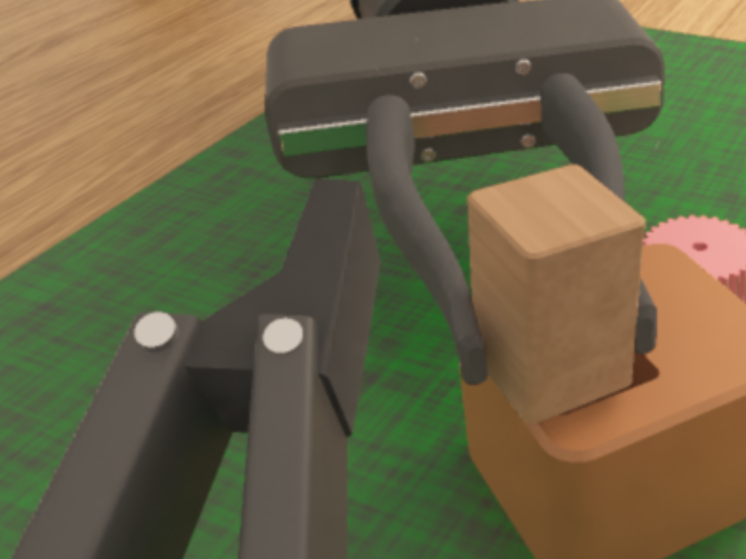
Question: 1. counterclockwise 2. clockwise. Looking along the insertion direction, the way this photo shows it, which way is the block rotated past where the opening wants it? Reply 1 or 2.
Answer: 1

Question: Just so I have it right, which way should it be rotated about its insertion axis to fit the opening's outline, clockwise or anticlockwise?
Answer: Clockwise

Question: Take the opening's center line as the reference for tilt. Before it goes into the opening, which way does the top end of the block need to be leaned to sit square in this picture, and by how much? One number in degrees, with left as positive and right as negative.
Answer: 2°

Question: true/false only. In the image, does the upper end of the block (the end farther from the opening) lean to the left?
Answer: false

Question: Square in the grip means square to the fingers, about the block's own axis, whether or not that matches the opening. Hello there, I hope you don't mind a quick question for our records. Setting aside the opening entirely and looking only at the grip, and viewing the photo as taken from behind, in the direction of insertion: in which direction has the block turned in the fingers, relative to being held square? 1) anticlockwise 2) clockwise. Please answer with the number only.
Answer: 1

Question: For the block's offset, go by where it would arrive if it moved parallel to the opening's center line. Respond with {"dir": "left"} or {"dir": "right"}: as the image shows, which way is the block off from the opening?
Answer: {"dir": "left"}

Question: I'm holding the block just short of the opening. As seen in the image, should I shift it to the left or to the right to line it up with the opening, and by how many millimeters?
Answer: To the right, 7.3 mm

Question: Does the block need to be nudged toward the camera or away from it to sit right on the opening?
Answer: Away from it

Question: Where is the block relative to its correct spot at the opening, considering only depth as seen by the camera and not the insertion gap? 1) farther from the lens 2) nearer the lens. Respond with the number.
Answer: 2

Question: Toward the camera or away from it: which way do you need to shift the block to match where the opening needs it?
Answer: Away
